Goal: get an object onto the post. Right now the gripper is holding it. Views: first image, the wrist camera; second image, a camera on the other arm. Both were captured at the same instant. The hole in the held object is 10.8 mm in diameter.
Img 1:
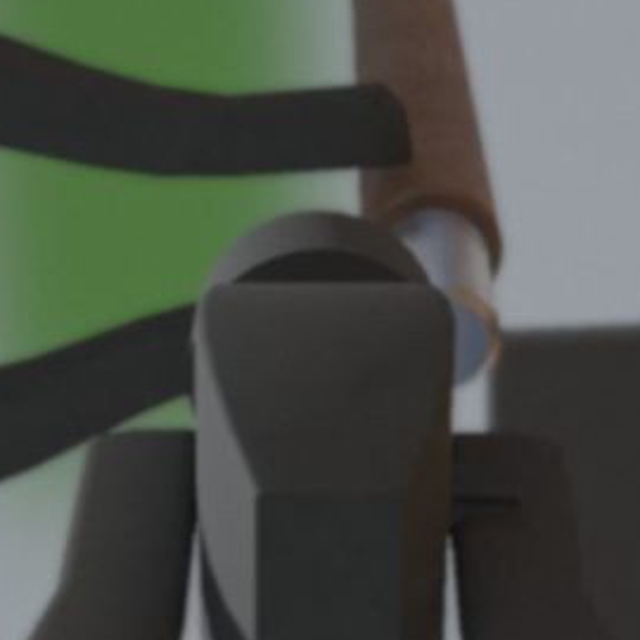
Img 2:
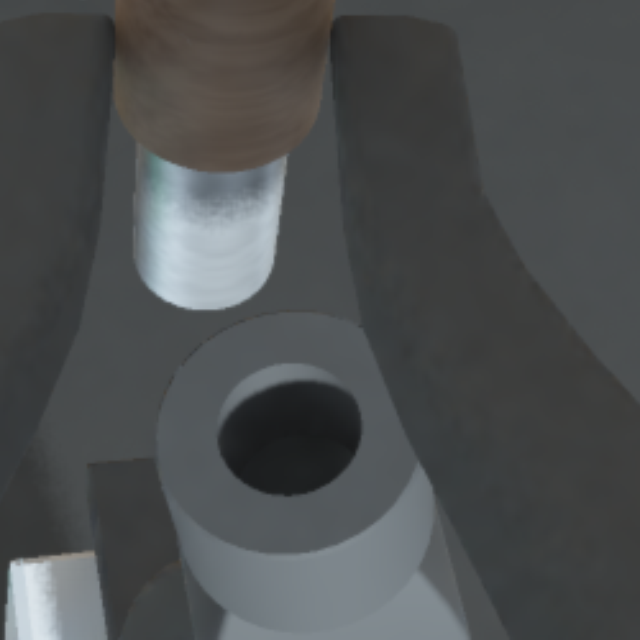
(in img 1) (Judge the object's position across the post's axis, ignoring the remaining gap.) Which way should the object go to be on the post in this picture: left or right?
right

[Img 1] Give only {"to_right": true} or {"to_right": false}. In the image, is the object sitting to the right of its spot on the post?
{"to_right": false}

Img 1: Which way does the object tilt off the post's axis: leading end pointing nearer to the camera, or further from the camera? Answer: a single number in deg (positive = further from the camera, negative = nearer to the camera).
+10

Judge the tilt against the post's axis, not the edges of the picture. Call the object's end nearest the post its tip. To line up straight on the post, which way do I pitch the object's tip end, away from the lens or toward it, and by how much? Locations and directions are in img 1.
Toward the lens, 10°

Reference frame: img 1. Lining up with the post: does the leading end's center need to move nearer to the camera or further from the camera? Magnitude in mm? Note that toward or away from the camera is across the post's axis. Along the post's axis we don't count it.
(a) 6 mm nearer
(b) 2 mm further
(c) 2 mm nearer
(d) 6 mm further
d

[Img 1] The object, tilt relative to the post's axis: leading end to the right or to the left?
left

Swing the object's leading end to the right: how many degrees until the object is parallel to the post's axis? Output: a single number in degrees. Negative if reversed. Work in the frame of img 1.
+2
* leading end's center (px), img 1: [318, 328]
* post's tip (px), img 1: [443, 344]
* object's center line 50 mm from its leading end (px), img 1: [327, 569]
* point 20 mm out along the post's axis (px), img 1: [456, 459]
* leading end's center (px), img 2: [289, 428]
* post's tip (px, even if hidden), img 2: [203, 258]
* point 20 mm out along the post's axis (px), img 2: [191, 398]
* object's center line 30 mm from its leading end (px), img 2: [321, 591]
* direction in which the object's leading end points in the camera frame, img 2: [-0.10, -0.62, -0.78]
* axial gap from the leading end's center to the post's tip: 7 mm
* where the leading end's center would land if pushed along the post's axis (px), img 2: [297, 377]
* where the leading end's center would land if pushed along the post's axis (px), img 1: [318, 292]
